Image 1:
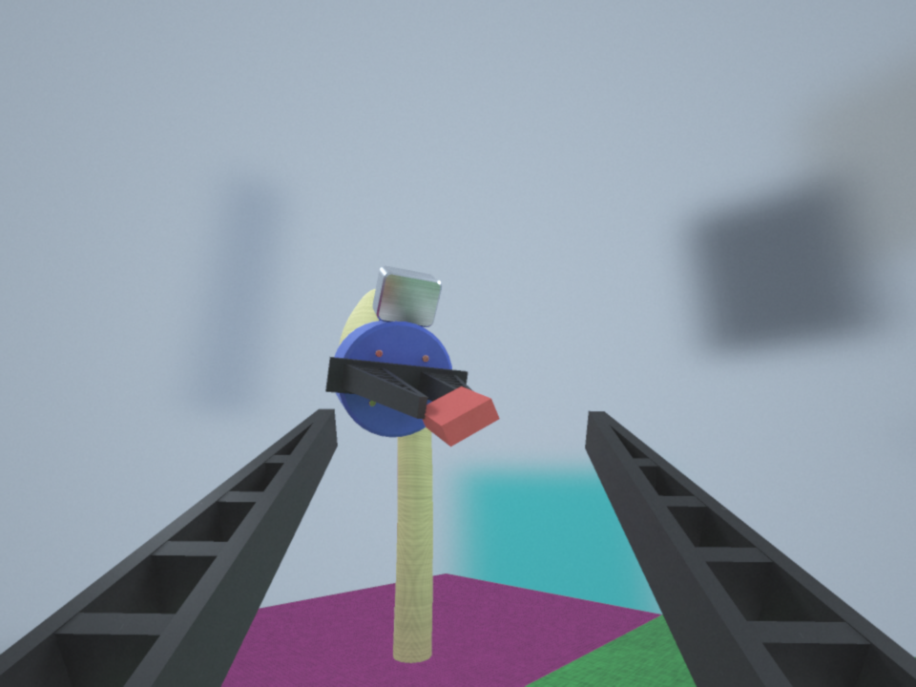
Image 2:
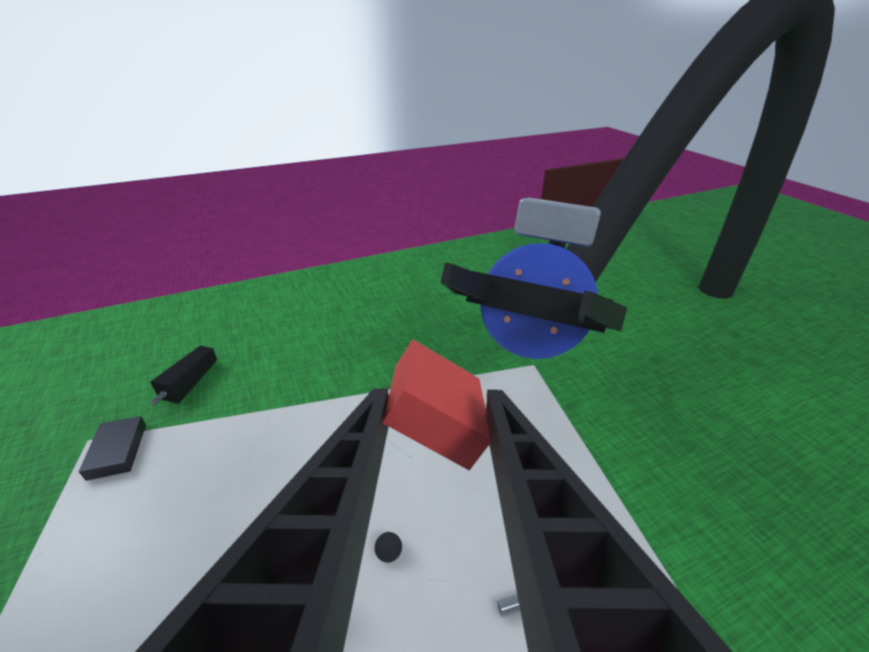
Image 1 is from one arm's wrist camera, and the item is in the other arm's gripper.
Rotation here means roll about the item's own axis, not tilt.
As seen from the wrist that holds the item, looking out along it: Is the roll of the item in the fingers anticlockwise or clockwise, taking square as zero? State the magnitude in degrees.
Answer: 32 degrees clockwise
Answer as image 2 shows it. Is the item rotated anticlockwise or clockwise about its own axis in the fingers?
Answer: Clockwise
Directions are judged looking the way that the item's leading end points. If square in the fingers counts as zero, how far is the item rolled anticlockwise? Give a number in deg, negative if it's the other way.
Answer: -32
